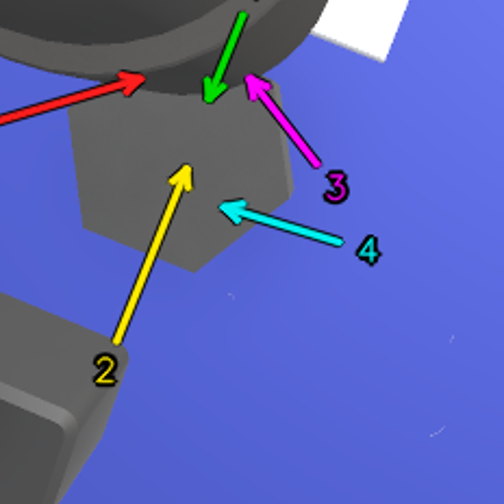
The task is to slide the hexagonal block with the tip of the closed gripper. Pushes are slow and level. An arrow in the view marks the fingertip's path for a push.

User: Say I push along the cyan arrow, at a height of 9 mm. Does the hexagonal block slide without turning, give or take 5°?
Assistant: No.

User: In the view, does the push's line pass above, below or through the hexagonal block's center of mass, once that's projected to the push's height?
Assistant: Below it
